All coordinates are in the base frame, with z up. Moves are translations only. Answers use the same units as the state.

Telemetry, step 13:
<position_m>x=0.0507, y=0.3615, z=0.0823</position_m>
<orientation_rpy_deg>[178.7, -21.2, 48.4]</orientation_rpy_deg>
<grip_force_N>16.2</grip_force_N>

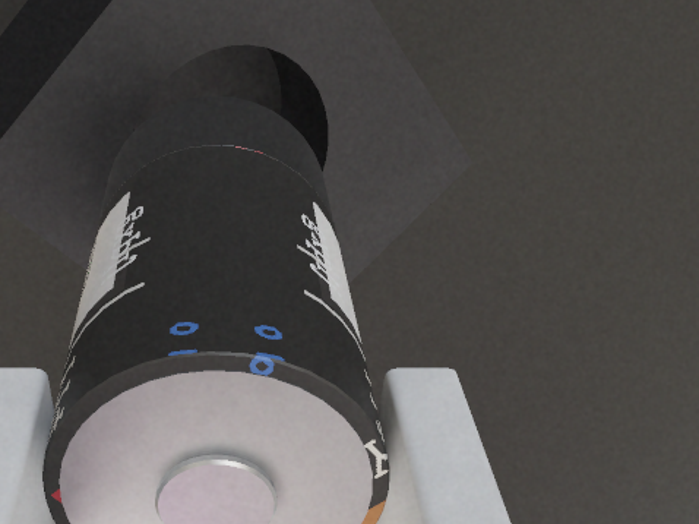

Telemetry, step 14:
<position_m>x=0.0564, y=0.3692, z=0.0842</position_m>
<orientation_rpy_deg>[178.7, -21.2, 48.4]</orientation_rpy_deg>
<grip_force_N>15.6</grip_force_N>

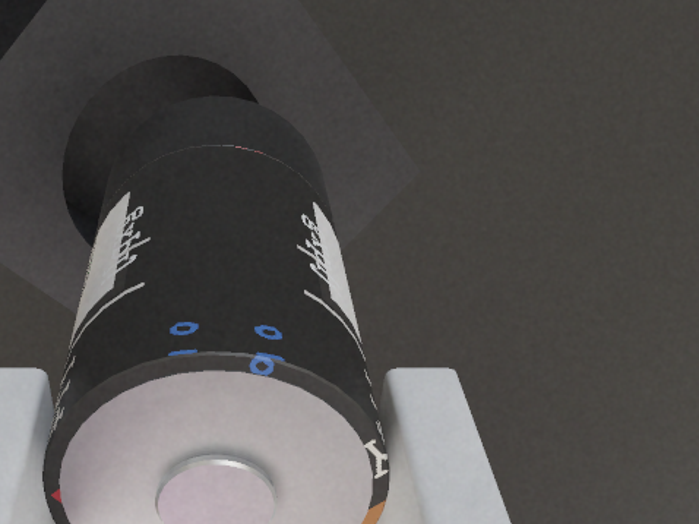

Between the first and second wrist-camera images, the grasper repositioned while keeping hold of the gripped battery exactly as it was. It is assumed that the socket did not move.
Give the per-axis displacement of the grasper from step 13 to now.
x=0.0057, y=0.0077, z=0.0019
